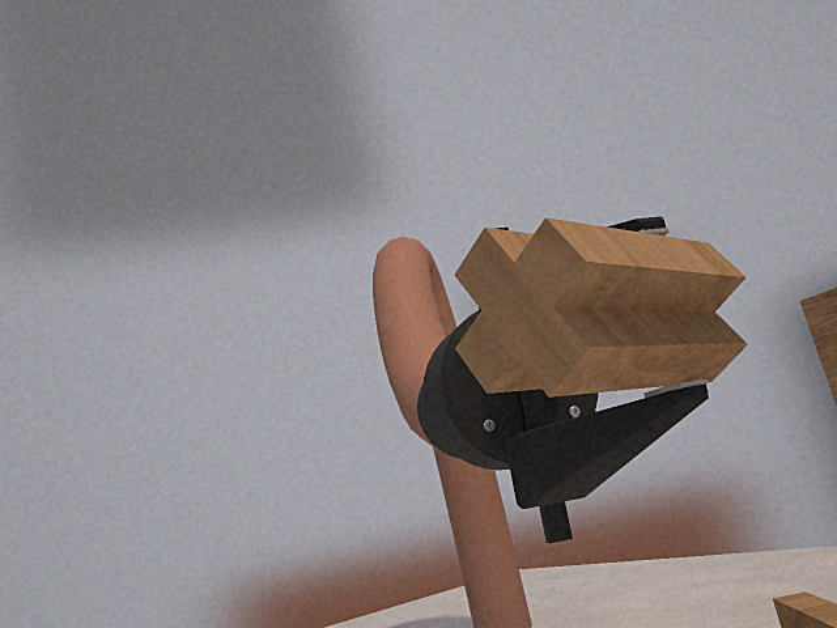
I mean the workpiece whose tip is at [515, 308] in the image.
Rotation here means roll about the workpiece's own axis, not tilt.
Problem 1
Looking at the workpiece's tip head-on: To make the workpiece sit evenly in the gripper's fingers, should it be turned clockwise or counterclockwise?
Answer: Clockwise
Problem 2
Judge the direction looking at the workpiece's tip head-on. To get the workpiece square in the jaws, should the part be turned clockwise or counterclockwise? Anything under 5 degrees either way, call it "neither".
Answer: Clockwise
